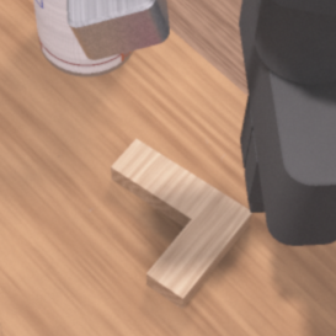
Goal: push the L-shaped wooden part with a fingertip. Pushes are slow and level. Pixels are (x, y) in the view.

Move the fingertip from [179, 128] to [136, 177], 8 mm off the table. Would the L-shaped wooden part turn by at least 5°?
Yes.
